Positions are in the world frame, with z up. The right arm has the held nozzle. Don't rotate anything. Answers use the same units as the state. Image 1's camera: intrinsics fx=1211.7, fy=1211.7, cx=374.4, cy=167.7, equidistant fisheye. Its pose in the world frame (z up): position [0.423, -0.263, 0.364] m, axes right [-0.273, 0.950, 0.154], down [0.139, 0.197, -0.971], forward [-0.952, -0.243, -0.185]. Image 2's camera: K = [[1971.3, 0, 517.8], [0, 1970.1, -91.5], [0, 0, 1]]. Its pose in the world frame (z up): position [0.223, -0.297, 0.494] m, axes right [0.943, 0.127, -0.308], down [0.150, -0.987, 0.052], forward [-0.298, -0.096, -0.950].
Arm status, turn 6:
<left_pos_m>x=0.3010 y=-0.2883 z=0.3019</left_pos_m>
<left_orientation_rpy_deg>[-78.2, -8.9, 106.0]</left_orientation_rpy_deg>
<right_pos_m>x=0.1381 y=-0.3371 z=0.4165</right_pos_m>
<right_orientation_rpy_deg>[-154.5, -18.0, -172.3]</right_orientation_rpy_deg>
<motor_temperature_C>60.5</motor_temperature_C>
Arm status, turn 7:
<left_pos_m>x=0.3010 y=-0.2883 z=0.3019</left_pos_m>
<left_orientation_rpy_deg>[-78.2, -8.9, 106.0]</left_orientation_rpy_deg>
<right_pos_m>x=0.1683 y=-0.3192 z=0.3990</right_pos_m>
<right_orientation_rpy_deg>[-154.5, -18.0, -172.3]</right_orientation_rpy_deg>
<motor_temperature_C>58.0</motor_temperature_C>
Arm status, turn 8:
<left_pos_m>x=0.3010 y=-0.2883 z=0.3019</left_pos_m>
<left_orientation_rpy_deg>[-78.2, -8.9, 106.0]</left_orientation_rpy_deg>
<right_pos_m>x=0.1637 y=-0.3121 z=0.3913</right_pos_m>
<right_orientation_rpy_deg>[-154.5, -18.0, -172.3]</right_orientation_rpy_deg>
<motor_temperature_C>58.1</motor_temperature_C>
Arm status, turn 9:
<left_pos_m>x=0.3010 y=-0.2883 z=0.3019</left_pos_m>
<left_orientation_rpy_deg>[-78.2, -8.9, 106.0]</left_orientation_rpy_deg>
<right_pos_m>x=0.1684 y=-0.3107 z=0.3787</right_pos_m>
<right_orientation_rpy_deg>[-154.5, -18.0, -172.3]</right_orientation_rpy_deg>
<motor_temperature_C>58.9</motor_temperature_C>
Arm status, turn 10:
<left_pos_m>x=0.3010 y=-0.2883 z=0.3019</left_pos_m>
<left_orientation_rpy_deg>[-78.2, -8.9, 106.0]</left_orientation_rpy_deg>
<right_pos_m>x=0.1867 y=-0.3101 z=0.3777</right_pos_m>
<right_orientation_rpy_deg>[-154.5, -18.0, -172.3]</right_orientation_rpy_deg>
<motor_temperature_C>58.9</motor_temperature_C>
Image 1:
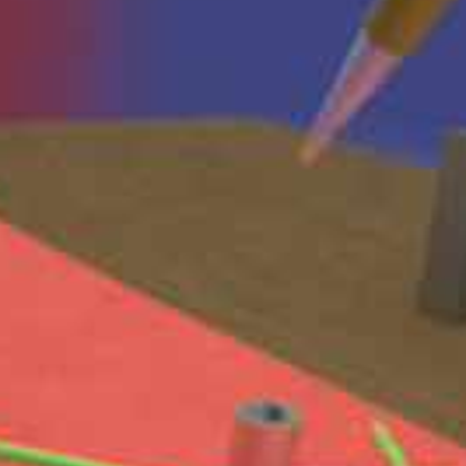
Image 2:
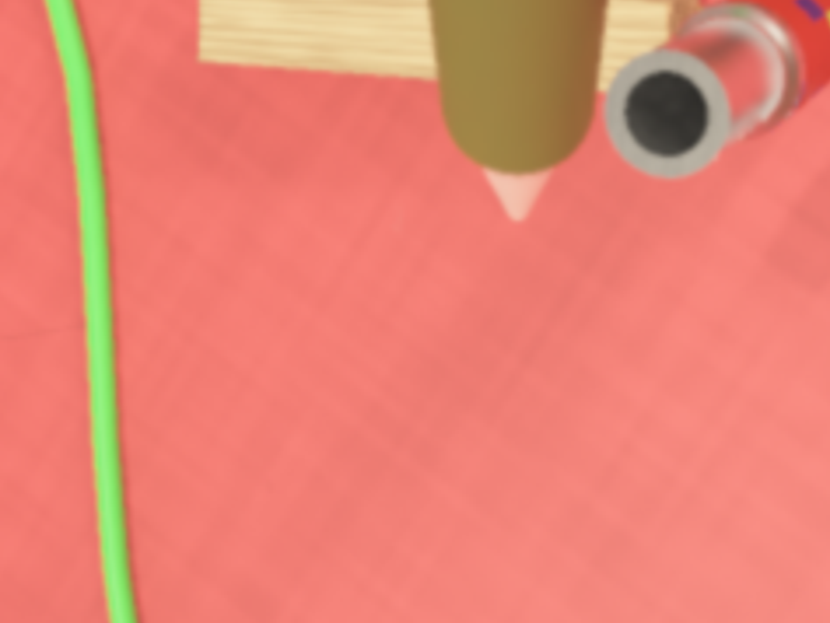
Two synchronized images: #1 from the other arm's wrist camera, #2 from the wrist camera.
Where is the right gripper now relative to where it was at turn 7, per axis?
x=0.0184 y=0.0091 z=-0.0213
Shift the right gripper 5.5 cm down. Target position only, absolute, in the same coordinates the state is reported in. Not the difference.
x=0.1867 y=-0.3101 z=0.3227
